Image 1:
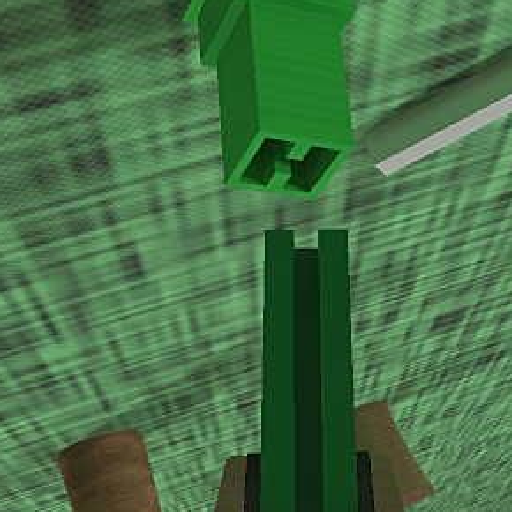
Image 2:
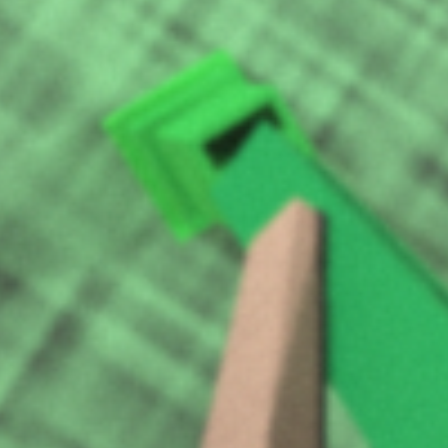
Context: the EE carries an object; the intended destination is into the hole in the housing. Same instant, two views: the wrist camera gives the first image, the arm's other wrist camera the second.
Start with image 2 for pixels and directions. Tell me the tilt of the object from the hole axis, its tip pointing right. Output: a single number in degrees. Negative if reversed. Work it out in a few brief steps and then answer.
Tip at (269, 180)
50 mm back along its center line: (392, 331)
If it were straight, that would be at (419, 221)
The difference has a component of 22.8 px left
At about 10.44 px/mm, that's 22.8 / 10.44 = 2.2 mm
Its back end leans asin(2.2 / 50) = 3° that way, so its tip points right
Answer: 3

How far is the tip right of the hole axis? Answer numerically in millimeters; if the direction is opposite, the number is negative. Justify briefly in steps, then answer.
Tip at (269, 180), hole at (257, 158)
Gap along the axis ≈ 16.4 mm
Pushed straight in, it lands at (237, 171)
Its miss has a component of 19.2 px left
Scale that way ≈ 7.06 px/mm
Offset = 19.2 / 7.06 = 2.7 mm
Answer: -2.7

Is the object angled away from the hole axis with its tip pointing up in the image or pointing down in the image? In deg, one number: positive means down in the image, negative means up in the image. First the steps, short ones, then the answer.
Tip at (269, 180)
50 mm back along its center line: (392, 331)
If it were straight, that would be at (419, 221)
The difference has a component of 110.2 px down in the image
At about 11.17 px/mm, that's 110.2 / 11.17 = 9.9 mm
Its back end leans asin(9.9 / 50) = 11° that way, so its tip points up in the image
Answer: -11

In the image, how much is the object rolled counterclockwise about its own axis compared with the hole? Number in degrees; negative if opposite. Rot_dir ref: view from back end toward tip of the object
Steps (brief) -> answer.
Across its tip, its midline runs from (245, 212) to (294, 147)
Matched to the hole, that would run from (234, 201) to (304, 159)
So it's rolled about 23° counterclockwise
Answer: 23

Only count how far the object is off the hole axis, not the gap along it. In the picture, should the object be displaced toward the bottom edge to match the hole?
No
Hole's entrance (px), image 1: (288, 166)
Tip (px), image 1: (306, 253)
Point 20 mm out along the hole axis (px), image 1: (300, 286)
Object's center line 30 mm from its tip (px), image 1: (308, 442)
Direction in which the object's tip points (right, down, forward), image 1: [-0.01, -0.81, 0.58]
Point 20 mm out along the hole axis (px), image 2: (298, 167)
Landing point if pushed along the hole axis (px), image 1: (296, 154)

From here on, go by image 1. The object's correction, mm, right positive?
-1.3 mm

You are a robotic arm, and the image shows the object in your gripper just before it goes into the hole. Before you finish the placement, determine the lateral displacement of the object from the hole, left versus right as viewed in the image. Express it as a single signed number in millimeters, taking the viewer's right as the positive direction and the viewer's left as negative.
+1.3 mm
